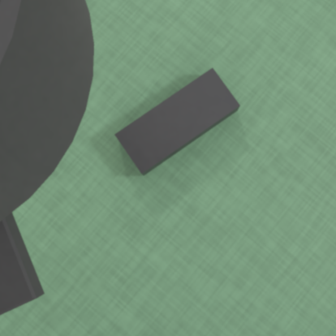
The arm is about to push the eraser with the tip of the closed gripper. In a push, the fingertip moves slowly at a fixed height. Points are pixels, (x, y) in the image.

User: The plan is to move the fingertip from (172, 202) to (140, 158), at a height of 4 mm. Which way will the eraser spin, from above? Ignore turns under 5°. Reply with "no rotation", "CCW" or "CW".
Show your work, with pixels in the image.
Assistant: In the image, it goes mostly up.
The center of mass is at (177, 122).
The push's line passes left of the center of mass.
Pushing up, left of the center of mass, turns it clockwise.
Answer: CW
